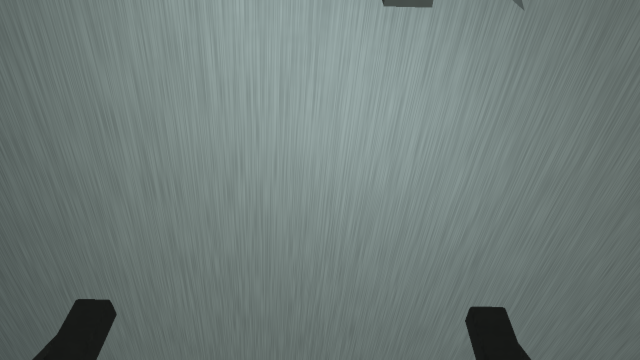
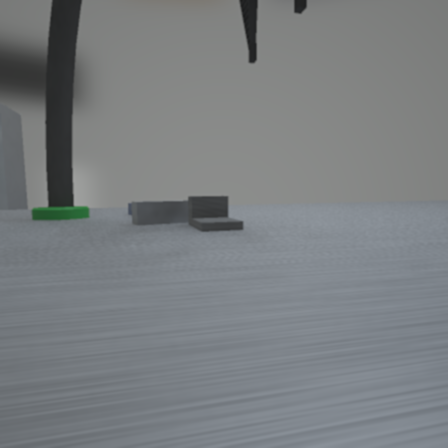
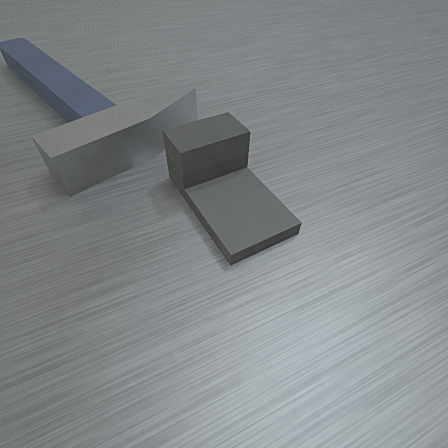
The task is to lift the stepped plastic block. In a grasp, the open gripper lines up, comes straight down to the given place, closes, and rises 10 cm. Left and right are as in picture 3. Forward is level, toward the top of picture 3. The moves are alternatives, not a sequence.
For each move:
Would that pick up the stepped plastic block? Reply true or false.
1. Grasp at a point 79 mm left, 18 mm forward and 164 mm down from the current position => false
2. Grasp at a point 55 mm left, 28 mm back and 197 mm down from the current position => false
